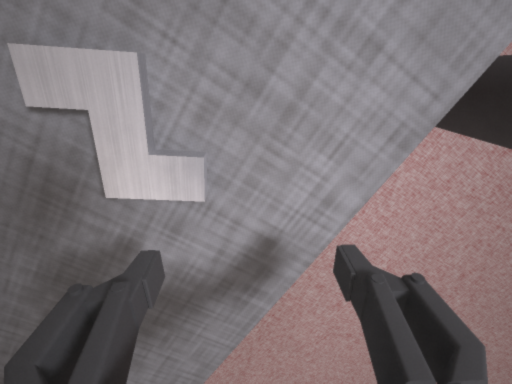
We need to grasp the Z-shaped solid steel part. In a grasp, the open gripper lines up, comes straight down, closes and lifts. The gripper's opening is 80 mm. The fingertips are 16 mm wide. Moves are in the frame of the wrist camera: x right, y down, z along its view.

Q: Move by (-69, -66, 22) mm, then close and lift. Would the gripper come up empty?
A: No.

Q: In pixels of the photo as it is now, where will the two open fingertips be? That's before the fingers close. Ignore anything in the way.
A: (52, 132) and (199, 130)
